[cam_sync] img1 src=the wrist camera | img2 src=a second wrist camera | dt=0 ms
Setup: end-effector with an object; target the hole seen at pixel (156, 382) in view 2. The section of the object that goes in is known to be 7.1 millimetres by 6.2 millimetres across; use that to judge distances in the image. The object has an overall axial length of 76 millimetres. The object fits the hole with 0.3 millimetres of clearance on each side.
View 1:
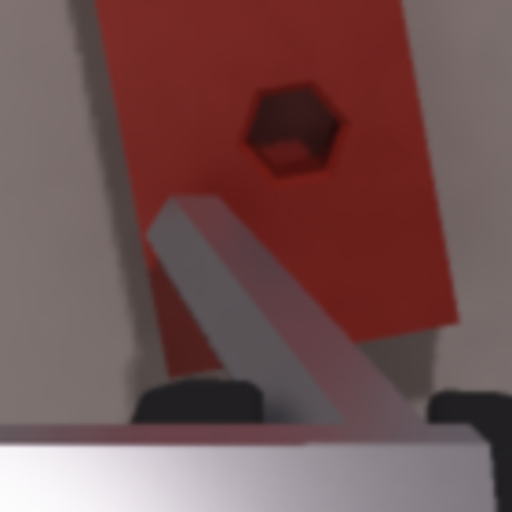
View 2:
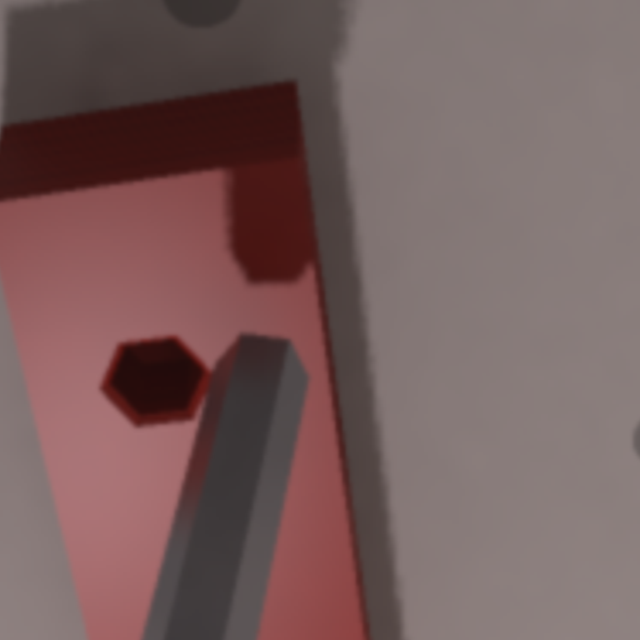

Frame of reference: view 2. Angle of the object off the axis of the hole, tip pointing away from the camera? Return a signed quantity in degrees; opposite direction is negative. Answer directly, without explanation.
-2

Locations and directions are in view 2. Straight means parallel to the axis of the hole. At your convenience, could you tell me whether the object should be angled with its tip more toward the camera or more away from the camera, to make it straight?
Away

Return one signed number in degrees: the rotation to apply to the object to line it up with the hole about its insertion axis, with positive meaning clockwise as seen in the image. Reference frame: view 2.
-13

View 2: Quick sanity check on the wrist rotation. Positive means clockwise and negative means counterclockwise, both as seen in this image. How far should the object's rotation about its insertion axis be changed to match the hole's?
-13°

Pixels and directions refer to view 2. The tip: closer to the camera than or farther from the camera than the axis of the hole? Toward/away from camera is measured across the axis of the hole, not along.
Closer

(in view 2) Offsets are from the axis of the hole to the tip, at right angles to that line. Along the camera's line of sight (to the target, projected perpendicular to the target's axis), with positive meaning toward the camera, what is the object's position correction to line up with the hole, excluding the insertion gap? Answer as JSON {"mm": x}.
{"mm": -6.5}

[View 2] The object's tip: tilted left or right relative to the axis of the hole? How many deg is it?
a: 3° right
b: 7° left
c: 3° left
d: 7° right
d

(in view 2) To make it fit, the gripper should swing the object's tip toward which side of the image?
Left
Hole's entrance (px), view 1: (293, 135)
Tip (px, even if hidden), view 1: (191, 234)
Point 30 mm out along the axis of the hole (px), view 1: (312, 200)
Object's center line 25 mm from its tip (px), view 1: (237, 296)
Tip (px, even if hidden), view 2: (262, 367)
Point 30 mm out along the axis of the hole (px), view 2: (138, 619)
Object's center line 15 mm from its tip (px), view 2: (234, 487)
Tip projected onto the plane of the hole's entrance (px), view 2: (262, 313)
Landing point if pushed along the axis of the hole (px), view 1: (192, 216)

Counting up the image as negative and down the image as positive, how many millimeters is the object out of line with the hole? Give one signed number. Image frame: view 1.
+6.5 mm

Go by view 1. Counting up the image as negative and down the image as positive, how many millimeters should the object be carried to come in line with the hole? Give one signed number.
-6.5 mm

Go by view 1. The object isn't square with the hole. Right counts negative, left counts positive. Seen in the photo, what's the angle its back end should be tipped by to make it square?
7°
